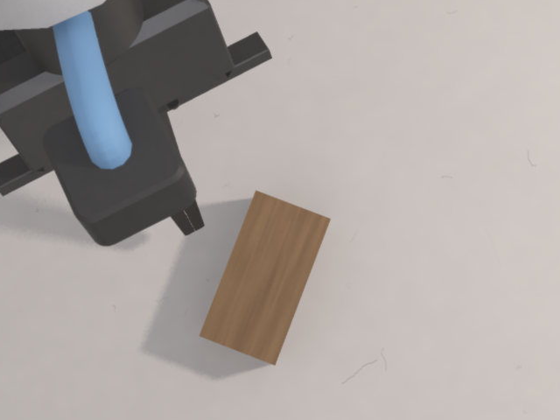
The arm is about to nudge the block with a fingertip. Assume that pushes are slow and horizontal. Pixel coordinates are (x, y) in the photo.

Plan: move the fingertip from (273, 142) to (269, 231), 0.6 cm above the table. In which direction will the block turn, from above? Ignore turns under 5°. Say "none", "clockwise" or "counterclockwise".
none
